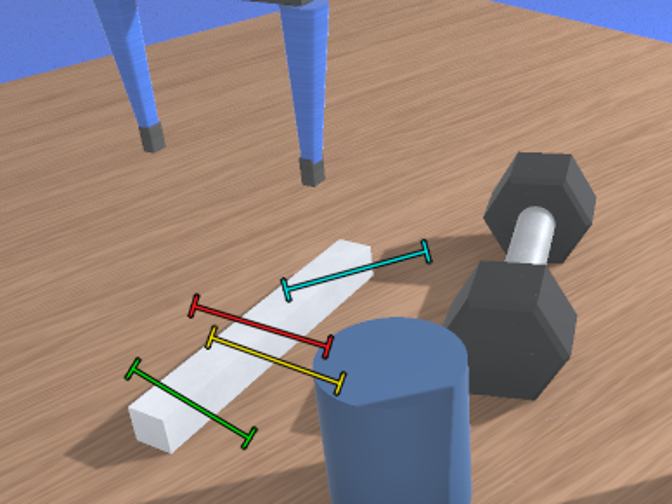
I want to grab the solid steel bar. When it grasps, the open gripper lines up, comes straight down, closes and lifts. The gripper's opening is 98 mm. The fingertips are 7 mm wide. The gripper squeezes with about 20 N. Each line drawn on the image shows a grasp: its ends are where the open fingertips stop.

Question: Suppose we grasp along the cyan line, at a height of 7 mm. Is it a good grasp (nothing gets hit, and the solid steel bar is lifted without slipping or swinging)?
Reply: No
